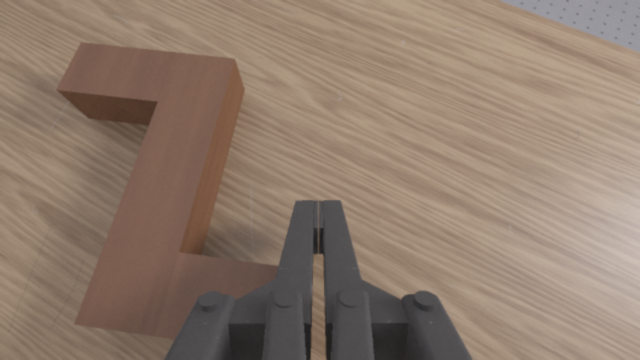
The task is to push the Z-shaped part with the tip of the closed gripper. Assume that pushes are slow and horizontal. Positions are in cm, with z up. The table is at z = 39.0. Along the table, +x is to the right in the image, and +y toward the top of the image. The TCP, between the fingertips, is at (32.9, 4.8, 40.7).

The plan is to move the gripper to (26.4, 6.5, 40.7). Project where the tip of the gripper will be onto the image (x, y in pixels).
(148, 169)

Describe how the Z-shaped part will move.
It slides along with almost no turn.
